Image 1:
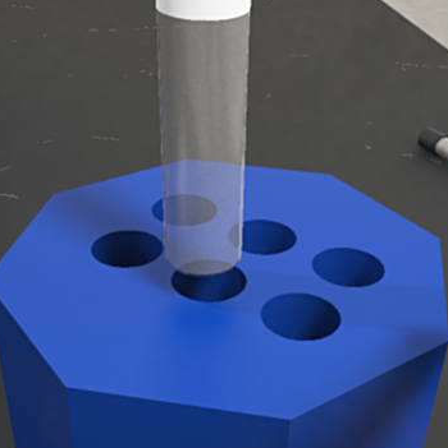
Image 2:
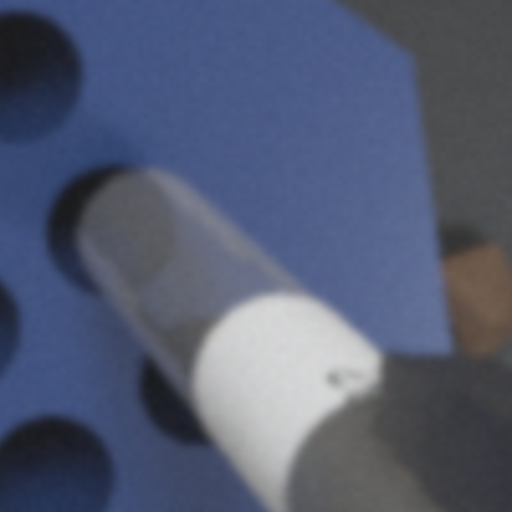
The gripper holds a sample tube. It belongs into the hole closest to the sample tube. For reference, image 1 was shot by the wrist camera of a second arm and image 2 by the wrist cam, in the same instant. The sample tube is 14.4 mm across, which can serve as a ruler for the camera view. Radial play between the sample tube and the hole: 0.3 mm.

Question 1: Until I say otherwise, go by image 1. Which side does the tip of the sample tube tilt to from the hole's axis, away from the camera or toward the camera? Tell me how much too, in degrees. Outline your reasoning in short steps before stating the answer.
If it were straight, the sample tube would be seen about 58° from end-on
It's seen about 57° from end-on
Its back end leans 58 - 57 = 1° toward the camera, so its tip points away from the camera
Answer: 1 degree away
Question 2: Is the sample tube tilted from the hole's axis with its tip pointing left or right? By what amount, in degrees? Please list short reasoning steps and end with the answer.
Tip at (203, 257)
30 mm back along its center line: (203, 107)
If it were straight, that would be at (205, 107)
The difference has a component of 2.0 px left
At about 5.97 px/mm, that's 2.0 / 5.97 = 0.3 mm
Its back end leans asin(0.3 / 30) = 1° that way, so its tip points right
Answer: 1 degree right
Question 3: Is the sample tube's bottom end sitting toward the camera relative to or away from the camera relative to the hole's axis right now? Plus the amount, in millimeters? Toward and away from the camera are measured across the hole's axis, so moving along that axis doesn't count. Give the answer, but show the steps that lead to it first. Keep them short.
Image 1: tip at (203, 257), hole at (209, 280)
Image 2: tip at (142, 233), hole at (111, 230)
Let g be the gap along the axis, d the offset away from image 1's camera, and s the offset to the right in image 1
s ≈ -1.2 mm
In image 1 it looks 4.3 mm out along the axis: 0.83 g + 0.56 d = 4.3
In image 2 it looks 2.5 mm across the axis (right is positive): -0.89 d - 0.45 s = 2.5
Solving: g = 6.7 mm, d = -2.2 mm
Answer: 2.2 mm toward
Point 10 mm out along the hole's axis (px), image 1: (209, 236)
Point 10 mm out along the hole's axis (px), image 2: (131, 256)
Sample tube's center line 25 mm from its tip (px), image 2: (207, 302)
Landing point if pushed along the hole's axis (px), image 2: (129, 217)
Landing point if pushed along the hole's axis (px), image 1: (202, 286)
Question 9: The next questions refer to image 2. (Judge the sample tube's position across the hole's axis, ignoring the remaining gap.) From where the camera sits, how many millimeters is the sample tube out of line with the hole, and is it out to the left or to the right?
2.0 mm, to the right
